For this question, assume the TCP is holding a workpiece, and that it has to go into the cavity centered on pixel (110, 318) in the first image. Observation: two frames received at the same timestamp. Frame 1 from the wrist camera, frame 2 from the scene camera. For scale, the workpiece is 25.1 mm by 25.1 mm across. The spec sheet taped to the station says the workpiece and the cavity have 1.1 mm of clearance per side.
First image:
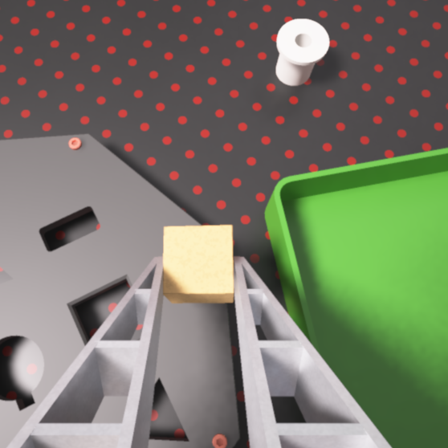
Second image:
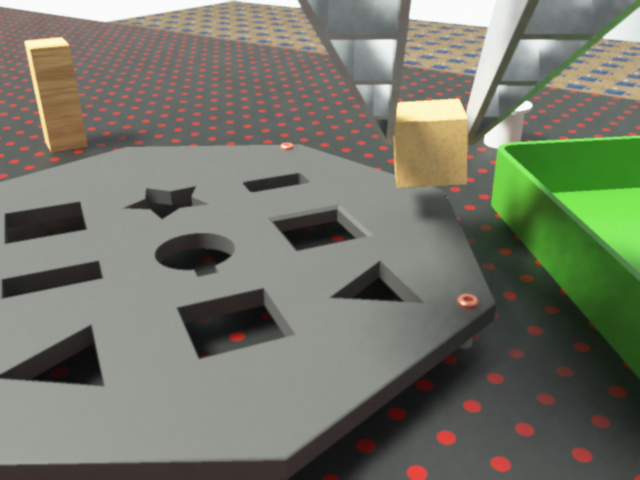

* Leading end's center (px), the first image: [202, 273]
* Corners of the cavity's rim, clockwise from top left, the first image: [70, 304], [125, 277], [151, 331], [94, 360]
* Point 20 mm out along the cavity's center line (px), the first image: [99, 313]
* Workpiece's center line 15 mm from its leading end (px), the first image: [199, 265]
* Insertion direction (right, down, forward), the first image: [0.00, 0.23, 0.97]
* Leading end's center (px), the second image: [428, 174]
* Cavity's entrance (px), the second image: [319, 226]
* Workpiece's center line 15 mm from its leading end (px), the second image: [428, 136]
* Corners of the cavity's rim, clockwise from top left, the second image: [271, 218], [337, 206], [368, 234], [298, 249]
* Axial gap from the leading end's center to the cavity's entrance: 14.3 mm
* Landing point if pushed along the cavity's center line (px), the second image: [426, 208]
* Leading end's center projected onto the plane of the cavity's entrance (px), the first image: [202, 279]

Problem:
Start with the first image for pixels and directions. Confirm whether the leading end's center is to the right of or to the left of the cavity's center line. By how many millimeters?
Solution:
40.7 mm right

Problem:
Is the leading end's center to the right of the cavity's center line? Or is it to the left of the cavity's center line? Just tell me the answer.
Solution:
Right

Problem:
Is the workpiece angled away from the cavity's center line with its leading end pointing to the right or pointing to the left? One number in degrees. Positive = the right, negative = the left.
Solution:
4.1

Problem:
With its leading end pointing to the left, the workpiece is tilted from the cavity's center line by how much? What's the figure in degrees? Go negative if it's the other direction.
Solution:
-4.1

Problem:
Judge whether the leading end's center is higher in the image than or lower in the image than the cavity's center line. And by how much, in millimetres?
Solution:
17.4 mm higher

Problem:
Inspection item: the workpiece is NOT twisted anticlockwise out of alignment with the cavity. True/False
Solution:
True

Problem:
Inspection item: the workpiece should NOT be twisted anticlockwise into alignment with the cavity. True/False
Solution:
False

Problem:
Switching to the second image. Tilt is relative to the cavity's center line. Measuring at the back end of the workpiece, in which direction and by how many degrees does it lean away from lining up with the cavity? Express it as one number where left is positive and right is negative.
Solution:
+4.1°
